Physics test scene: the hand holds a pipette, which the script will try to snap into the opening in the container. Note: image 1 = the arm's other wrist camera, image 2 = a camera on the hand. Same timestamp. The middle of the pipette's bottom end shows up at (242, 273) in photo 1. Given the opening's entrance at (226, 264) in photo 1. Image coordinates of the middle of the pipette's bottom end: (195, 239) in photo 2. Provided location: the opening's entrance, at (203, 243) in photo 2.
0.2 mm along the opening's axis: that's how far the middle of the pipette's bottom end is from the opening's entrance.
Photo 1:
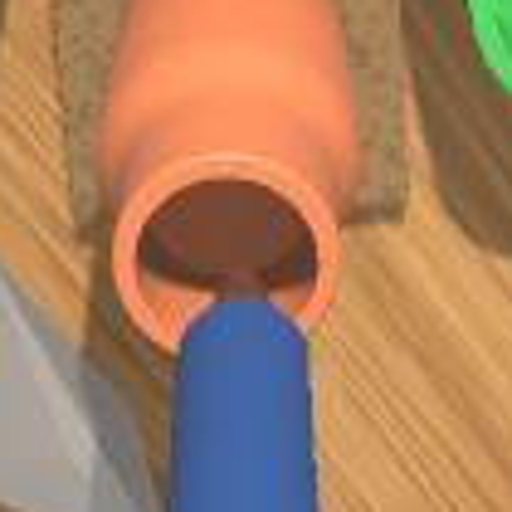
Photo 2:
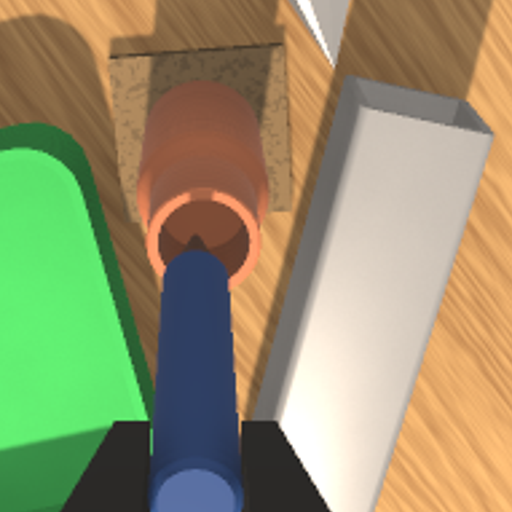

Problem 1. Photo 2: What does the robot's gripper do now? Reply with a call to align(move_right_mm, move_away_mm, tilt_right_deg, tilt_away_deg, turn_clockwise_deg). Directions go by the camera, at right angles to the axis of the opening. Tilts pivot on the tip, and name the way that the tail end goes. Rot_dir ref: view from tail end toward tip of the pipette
align(1.5, 0.9, 0, 0, 0)
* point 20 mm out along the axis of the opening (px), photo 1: (224, 352)
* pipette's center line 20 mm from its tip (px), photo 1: (242, 363)
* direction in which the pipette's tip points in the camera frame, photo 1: [0.00, -0.37, 0.93]
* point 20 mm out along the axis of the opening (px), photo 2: (204, 287)
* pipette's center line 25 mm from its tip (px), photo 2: (195, 295)
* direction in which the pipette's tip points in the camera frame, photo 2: [0.00, -0.34, 0.94]
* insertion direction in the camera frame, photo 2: [0.00, -0.34, 0.94]
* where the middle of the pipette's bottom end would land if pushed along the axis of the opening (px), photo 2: (195, 238)
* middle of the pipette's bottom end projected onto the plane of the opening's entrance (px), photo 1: (242, 273)
